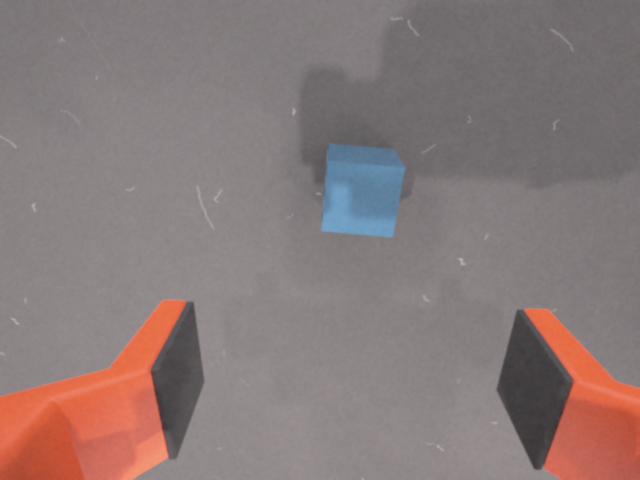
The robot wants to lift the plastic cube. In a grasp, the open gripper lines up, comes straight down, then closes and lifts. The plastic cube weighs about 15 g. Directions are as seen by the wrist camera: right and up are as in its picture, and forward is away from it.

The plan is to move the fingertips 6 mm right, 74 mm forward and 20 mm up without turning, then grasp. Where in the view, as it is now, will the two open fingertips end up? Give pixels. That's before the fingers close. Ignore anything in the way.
(267, 249) and (441, 253)

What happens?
The fingers miss it, and close on air.
